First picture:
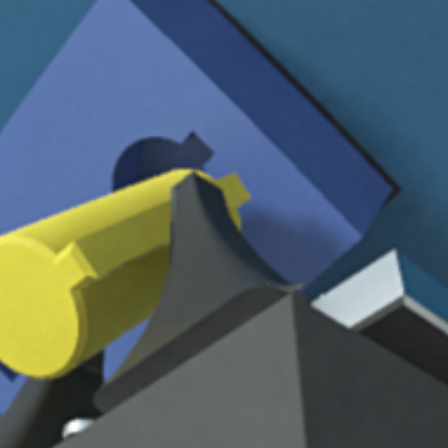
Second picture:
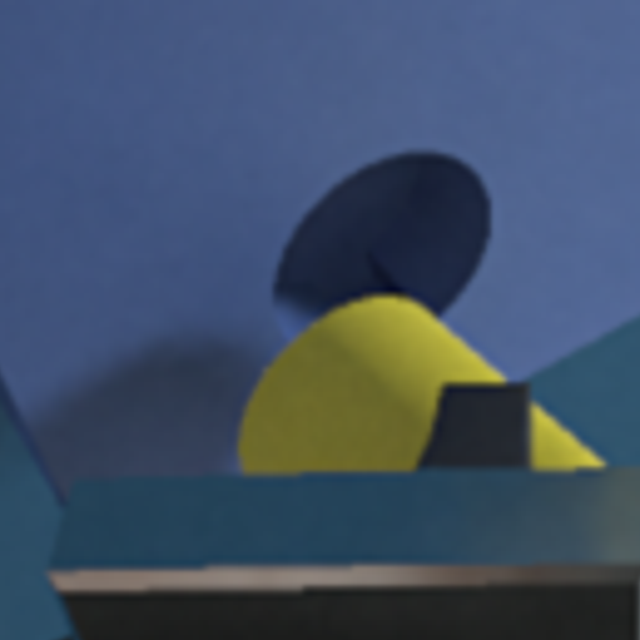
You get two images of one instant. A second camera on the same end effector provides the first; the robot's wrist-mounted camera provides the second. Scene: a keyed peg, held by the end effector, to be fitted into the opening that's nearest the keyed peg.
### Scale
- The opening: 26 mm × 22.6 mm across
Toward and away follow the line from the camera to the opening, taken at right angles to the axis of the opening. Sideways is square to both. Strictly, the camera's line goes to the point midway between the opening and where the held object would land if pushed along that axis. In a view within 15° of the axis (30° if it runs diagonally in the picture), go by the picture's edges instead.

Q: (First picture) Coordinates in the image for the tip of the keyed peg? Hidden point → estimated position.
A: (192, 223)

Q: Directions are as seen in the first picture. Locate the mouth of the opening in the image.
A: (159, 189)

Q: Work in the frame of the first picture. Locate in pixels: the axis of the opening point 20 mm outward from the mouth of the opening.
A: (114, 217)

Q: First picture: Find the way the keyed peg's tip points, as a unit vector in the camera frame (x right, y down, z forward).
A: [0.44, -0.29, 0.85]

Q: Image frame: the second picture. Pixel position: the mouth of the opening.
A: (385, 259)

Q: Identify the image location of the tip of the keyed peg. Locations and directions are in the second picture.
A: (338, 400)

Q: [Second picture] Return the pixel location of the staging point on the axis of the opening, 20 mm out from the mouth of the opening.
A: (504, 391)

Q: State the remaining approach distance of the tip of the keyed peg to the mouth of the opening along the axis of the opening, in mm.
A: 8.1 mm

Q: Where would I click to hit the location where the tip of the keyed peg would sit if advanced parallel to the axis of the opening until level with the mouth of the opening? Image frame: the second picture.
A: (296, 347)

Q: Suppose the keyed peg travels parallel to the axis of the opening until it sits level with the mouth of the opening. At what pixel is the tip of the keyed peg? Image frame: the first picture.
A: (207, 211)

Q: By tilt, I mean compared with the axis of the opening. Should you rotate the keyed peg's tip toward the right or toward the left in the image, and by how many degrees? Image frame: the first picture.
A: Toward the left, 4.7°

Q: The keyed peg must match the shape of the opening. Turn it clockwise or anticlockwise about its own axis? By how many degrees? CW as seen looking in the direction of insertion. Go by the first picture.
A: anticlockwise, 8.0°

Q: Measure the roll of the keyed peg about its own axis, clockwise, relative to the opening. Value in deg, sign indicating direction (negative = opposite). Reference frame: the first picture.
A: +8.0

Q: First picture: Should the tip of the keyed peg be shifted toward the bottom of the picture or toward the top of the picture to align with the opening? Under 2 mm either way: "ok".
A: up

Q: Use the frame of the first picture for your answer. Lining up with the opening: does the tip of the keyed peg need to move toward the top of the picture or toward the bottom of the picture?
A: up

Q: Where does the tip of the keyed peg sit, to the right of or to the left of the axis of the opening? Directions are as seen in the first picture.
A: right

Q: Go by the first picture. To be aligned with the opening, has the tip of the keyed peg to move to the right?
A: no
